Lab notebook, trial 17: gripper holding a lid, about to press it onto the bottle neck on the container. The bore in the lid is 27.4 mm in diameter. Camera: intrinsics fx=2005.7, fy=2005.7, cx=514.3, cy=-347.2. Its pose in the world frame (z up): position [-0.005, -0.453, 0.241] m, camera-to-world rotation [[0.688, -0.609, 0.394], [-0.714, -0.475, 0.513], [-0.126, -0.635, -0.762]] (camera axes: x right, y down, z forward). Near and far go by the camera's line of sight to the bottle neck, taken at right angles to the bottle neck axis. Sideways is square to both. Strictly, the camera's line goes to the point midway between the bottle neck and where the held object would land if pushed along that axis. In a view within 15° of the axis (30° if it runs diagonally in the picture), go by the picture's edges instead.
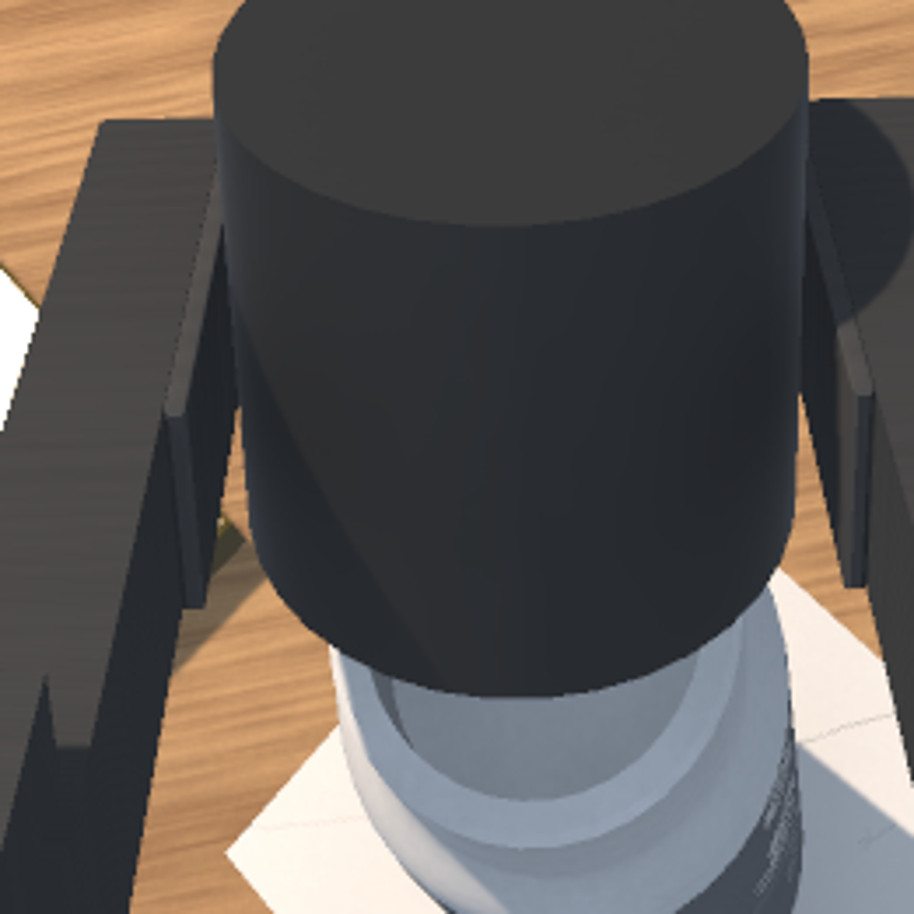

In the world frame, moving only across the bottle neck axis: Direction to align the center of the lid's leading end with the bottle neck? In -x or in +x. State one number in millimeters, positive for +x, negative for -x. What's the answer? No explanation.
-3.6

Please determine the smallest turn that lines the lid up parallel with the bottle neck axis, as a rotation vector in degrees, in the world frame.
[18, -26, 0]

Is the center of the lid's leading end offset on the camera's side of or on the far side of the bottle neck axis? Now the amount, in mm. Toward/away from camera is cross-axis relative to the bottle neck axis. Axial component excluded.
far side, 3.8 mm

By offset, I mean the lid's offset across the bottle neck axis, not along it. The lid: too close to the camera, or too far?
Too far

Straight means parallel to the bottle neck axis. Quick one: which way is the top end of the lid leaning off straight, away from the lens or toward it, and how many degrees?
Away from the lens, 27°

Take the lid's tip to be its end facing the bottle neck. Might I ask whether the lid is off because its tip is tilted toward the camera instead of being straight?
Yes

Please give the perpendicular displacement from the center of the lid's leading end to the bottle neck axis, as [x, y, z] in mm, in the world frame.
[-3.6, -2.6, 0.0]

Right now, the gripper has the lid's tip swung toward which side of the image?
Left
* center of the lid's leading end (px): [521, 478]
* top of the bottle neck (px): [532, 607]
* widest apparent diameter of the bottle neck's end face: 431 px
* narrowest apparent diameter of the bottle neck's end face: 395 px
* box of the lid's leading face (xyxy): [248, 305, 795, 701]
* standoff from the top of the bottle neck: 10.6 mm
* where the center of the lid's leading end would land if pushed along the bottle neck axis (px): [542, 532]
